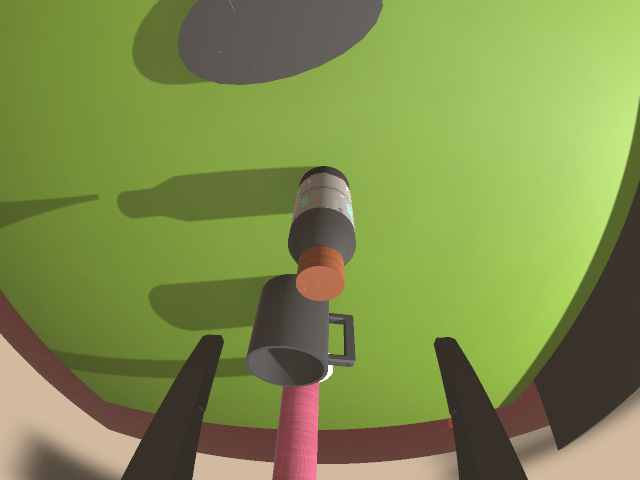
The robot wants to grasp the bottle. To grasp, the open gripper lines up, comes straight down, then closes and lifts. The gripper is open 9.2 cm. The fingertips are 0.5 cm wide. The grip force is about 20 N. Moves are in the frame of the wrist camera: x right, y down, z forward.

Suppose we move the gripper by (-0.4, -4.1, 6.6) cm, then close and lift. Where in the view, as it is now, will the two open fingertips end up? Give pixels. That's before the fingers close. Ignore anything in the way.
(246, 242) and (392, 243)

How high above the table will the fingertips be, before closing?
9.5 cm

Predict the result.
It slips out of the fingers as they lift.
